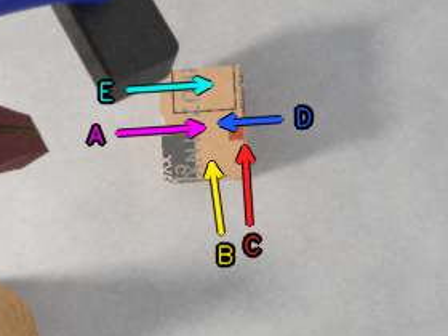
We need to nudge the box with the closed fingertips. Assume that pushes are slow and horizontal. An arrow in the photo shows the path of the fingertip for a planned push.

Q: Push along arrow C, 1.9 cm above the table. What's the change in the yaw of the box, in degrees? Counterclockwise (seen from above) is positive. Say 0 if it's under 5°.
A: 26
